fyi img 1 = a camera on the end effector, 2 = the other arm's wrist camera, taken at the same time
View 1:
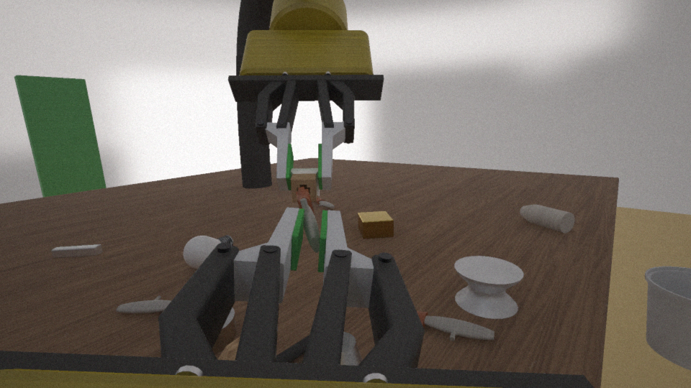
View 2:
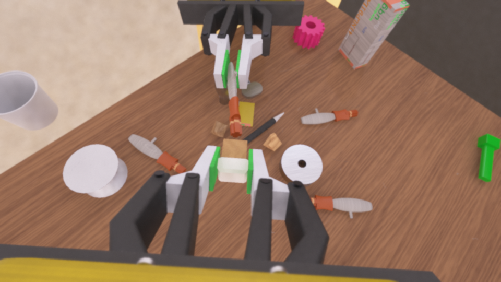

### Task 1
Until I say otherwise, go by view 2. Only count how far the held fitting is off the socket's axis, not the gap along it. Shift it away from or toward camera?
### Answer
Away
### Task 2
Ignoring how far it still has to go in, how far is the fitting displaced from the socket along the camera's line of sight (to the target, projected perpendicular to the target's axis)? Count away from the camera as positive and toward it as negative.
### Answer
-1.3 mm
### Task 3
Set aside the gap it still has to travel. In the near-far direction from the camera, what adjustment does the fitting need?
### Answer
Move it farther from the camera.
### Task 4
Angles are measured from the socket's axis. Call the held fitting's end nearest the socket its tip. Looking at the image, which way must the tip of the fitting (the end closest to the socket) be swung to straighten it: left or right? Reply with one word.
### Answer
left
